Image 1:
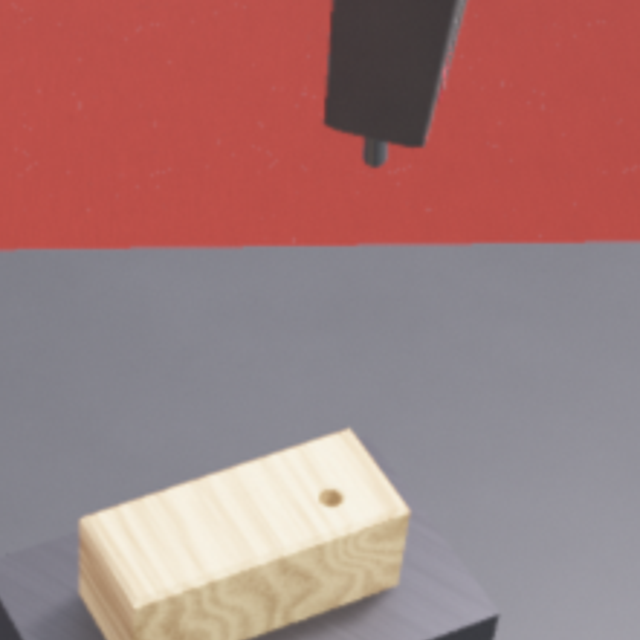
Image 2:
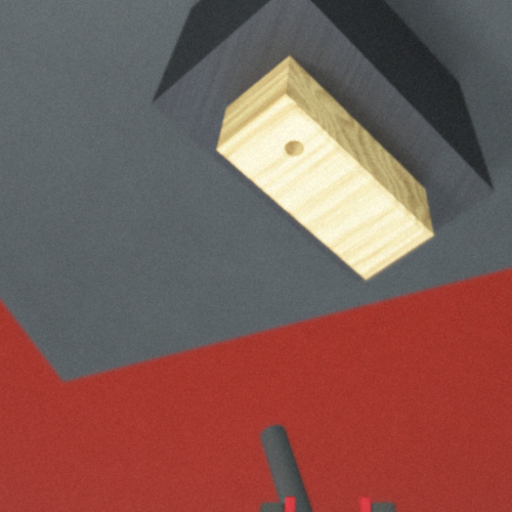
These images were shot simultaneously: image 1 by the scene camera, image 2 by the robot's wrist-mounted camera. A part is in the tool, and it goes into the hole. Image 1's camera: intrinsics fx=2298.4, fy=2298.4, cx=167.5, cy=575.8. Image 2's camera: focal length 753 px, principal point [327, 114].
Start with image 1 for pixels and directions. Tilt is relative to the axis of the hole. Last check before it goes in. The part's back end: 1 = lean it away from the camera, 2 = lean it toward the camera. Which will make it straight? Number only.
1
